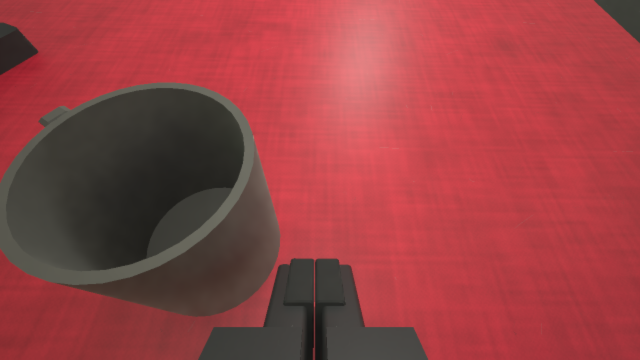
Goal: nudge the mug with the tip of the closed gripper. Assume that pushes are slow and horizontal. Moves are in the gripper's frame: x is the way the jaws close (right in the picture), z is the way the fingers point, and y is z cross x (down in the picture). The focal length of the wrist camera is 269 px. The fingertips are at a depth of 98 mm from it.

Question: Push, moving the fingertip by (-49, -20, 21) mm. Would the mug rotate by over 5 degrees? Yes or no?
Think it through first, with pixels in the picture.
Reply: The push goes from (314, 290) to (199, 216).
In the picture, it goes mostly left.
The center of mass is at (182, 213). Projected to the push's height, it's at (163, 193).
The push's line passes through the center of mass.
Pushing left, through the center of mass, slides it with almost no turn.
Answer: No

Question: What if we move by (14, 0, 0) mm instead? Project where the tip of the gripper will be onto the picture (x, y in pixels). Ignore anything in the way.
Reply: (353, 290)
